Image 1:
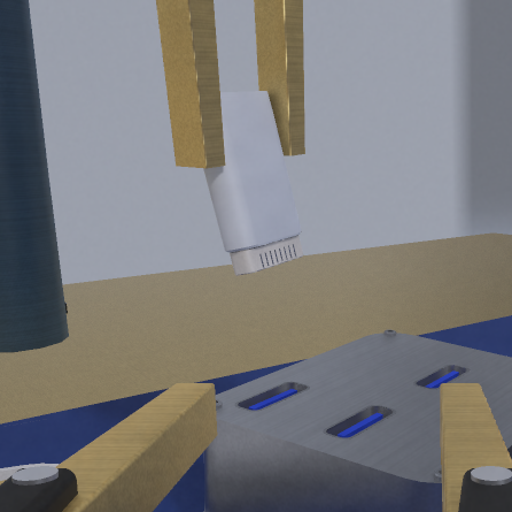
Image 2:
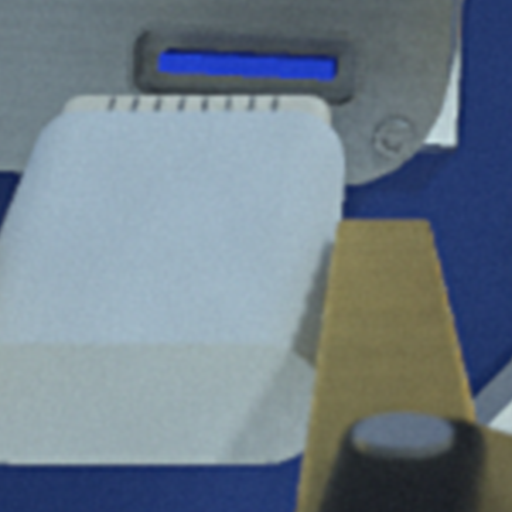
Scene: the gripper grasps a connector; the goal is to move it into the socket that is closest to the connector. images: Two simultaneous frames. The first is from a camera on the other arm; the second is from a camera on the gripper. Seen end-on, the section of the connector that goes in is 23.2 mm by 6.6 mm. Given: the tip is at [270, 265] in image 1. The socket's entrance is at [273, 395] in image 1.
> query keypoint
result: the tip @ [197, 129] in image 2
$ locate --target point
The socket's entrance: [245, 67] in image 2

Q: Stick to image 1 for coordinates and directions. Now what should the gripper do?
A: Tilt the connector's rear end 14.8 deg right and 7.4 deg towards the camera, pivoting on its tip. Shift the connector 1 mm right. Then slide it straight in.
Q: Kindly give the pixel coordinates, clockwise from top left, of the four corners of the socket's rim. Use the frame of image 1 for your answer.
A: [233, 405], [290, 381], [310, 387], [255, 411]
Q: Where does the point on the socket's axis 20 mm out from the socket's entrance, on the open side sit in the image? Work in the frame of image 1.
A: [274, 326]
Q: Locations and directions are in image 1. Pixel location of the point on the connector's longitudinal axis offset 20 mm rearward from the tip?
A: [251, 189]
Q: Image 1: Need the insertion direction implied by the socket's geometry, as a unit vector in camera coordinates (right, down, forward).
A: [-0.07, 0.95, 0.29]
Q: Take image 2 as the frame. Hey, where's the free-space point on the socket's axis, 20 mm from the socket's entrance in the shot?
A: [216, 92]
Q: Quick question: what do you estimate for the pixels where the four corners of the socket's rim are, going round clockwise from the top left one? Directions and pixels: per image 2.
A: [133, 28], [358, 38], [356, 106], [132, 96]
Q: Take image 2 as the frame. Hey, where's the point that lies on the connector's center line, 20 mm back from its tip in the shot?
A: [172, 237]
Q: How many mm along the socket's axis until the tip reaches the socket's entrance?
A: 36 mm
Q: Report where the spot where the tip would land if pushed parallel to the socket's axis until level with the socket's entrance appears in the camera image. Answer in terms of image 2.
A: [252, 77]
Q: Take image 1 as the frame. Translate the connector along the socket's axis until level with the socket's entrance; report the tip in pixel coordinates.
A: [268, 395]
